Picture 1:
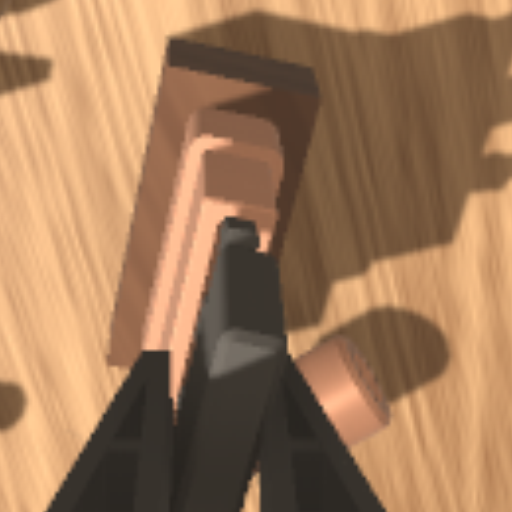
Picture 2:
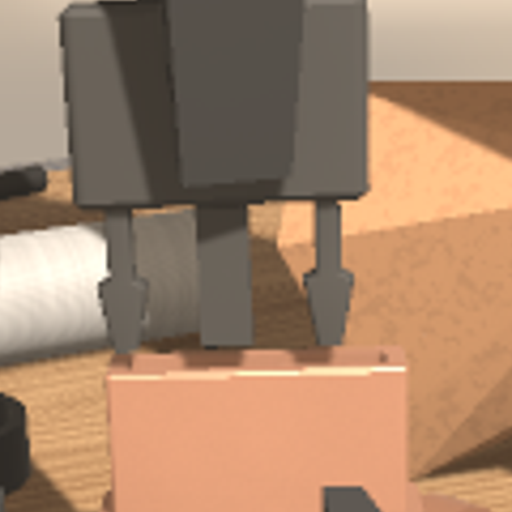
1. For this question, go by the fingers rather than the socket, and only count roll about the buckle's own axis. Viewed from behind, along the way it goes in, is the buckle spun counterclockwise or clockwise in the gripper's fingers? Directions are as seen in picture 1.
clockwise
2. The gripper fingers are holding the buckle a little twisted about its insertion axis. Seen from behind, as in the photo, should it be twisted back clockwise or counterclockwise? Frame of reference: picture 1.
Counterclockwise
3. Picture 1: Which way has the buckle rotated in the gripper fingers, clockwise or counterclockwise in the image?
Clockwise
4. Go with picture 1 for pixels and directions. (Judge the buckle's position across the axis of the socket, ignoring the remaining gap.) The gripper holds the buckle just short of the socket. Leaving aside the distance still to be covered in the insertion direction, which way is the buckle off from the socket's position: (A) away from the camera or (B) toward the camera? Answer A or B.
B
